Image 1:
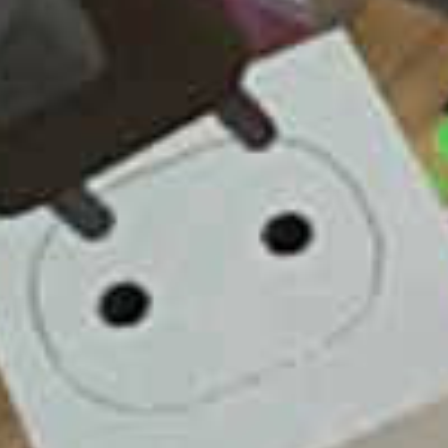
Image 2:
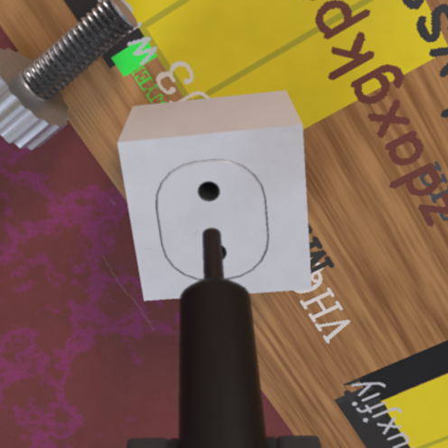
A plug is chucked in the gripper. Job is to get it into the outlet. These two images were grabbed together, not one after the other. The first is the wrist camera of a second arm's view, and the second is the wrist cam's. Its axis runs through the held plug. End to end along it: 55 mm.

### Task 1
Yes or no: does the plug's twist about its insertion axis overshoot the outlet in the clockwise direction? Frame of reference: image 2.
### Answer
Yes

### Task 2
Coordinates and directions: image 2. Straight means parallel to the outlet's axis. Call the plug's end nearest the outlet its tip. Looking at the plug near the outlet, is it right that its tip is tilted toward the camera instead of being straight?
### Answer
Yes

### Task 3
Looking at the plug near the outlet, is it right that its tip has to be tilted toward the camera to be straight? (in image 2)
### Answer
No

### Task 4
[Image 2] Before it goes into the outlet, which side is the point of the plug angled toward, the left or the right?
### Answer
It's angled toward the left.

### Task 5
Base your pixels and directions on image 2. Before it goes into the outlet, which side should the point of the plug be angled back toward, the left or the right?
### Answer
It should be angled back toward the right.
